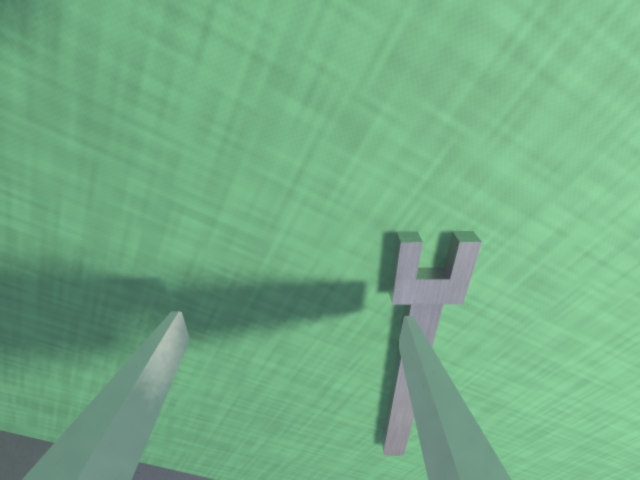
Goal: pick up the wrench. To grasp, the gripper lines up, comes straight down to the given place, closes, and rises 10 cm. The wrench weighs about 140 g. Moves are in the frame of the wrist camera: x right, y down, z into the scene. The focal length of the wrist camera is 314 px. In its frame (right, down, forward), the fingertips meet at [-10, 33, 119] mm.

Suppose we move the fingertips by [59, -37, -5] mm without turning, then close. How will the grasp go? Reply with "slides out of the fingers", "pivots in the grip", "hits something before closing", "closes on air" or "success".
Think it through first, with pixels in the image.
Open fingertips: [341, 226] and [567, 230]
Their height above the table: 4 mm
Way in: clear.
The fingers overlap it by 4 mm from their tips.
Width at the pads: 28 mm
Once gripped, the pads press on it head-on.
Weight: about 140 g
Center of mass: [411, 361], 70 mm horizontally from the middle of where it's gripped
The pads can hold that.
Answer: success

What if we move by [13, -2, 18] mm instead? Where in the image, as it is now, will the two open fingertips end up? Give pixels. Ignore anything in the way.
[231, 310] and [419, 314]
